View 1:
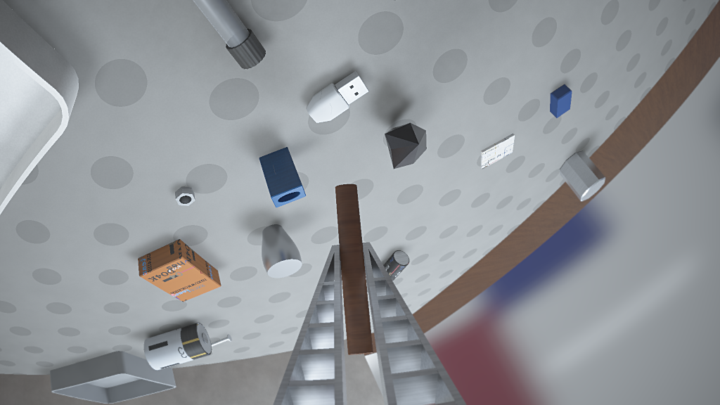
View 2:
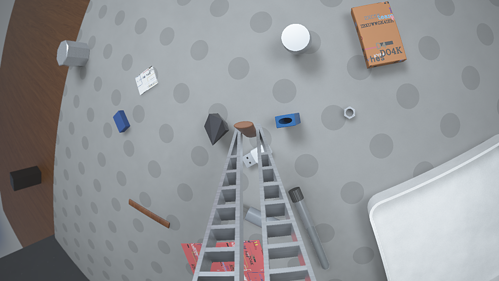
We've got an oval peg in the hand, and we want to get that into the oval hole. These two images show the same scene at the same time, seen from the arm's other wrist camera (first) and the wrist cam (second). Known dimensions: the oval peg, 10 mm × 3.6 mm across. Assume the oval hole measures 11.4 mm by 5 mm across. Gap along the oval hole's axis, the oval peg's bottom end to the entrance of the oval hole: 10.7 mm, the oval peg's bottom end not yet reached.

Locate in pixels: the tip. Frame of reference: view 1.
(345, 185)

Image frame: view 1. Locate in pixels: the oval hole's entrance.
(289, 197)

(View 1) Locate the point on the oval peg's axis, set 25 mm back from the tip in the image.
(350, 237)

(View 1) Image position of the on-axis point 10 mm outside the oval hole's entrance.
(294, 213)

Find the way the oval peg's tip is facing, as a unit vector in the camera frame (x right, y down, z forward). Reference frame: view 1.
[-0.09, -0.90, 0.42]

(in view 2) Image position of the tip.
(251, 135)

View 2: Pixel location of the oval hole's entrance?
(285, 121)

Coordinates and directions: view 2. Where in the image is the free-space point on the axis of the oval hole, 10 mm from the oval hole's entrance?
(282, 121)

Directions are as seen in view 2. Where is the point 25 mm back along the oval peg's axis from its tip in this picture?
(249, 132)

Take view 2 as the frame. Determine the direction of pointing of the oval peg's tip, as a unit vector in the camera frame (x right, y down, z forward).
[0.07, 0.05, 1.00]

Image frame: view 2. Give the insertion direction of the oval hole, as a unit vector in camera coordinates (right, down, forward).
[0.34, -0.14, 0.93]

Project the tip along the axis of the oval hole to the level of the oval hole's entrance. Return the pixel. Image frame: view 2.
(256, 133)

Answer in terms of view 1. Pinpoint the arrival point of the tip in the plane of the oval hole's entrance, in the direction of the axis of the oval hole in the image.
(337, 169)

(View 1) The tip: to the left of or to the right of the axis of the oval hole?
Right

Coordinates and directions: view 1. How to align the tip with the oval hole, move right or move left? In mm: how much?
27 mm left

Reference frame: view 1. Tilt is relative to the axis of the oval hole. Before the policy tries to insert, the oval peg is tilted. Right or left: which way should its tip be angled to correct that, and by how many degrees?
Left, 18.3 degrees

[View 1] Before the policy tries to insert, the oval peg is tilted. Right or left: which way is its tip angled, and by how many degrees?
Right, 18.3 degrees

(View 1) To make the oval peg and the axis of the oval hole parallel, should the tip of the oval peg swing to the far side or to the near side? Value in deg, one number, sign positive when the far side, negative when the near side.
7.6

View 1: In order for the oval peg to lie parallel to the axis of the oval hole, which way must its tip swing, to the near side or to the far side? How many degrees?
7.6° to the far side

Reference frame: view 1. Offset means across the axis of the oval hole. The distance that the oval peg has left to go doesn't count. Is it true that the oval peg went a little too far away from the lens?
No
